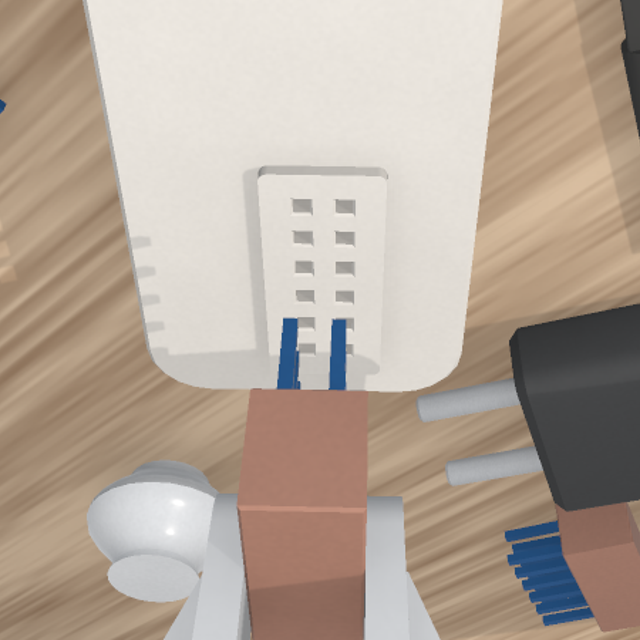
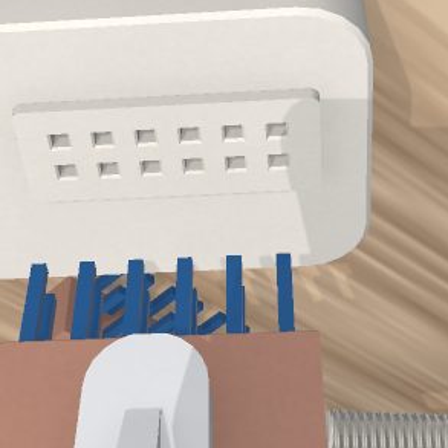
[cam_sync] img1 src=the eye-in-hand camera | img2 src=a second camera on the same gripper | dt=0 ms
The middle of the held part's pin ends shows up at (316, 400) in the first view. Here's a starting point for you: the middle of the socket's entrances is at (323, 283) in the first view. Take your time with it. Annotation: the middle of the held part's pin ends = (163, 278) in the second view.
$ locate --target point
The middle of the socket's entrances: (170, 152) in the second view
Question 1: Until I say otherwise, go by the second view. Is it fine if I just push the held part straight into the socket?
Yes. It's lined up and straight, so slide it straight in.
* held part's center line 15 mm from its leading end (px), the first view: (310, 516)
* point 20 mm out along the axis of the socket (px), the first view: (317, 410)
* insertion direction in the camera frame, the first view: [0.01, -0.66, 0.75]
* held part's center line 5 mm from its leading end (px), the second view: (161, 317)
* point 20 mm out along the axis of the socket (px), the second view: (162, 289)
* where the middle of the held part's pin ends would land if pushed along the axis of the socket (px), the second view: (170, 153)
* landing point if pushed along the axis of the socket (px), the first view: (322, 283)
